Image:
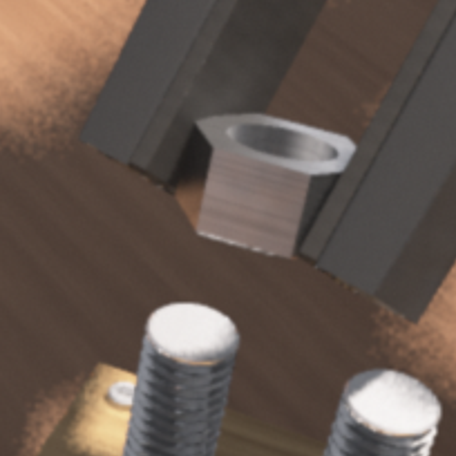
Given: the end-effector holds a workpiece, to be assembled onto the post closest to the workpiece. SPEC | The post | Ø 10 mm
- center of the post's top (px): (193, 330)
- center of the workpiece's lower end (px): (263, 224)
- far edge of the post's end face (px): (199, 304)
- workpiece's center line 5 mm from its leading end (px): (274, 176)
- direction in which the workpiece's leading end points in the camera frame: [-0.17, 0.90, 0.39]
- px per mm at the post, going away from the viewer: 5.8
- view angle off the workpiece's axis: 71.6°
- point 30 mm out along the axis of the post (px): (247, 67)
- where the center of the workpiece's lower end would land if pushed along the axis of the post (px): (239, 329)
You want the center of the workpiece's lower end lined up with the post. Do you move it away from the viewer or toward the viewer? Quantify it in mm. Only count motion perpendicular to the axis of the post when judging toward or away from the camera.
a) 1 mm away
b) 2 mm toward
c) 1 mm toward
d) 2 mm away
b
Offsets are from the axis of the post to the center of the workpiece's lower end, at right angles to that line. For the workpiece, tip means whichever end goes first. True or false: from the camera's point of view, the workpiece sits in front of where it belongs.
False
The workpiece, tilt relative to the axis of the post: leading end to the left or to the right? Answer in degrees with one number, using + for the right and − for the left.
-0.6
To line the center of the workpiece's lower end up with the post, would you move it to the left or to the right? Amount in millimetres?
5 mm left
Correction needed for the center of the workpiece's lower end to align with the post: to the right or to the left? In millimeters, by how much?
5 mm left
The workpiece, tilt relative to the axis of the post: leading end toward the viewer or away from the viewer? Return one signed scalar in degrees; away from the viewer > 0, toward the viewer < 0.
-13.5
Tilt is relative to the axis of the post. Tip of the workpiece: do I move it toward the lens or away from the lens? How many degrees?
Away from the lens, 13.5°
